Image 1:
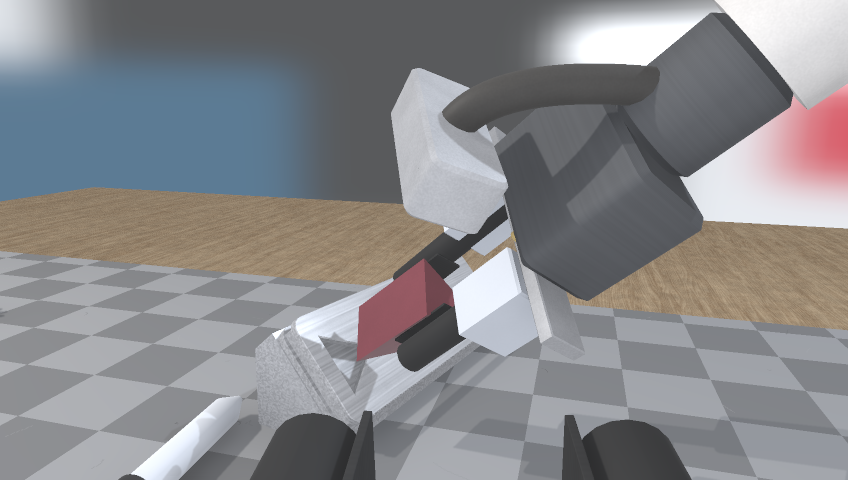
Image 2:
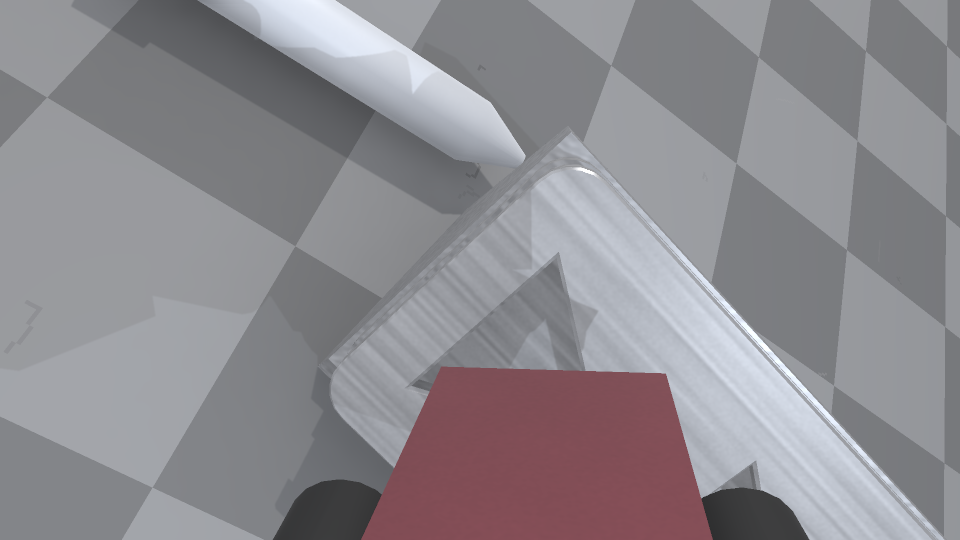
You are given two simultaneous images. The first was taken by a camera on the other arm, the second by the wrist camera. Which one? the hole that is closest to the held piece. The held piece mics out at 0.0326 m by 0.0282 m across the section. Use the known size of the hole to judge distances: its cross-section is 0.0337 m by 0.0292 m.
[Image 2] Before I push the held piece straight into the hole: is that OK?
No. Swing the held piece's tail end 3° to the right, pivoting on its tip. Turn it 42° anticlockwise, as seen from its tail end. Shift the held piece 4.9 mm to the left and 3.7 mm toward the viewer. Then push it straight in.
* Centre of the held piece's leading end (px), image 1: [372, 339]
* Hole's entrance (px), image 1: [349, 358]
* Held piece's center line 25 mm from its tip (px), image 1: [404, 317]
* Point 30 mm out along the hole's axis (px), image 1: [385, 330]
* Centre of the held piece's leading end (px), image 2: [551, 428]
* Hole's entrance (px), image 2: [521, 365]
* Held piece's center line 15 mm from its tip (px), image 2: [546, 483]
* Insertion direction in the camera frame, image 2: [0.09, -0.26, 0.96]
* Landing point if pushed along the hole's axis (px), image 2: [549, 387]
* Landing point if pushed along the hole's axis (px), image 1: [355, 352]
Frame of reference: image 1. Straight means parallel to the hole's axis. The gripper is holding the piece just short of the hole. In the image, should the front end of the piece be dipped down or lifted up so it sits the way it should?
down
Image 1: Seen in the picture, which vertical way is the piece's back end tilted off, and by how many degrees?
Down, 2°
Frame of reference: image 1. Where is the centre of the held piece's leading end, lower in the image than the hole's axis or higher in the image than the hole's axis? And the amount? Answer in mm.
0.4 mm higher
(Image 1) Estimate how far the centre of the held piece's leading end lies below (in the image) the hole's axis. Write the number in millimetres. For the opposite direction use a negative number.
-0.4
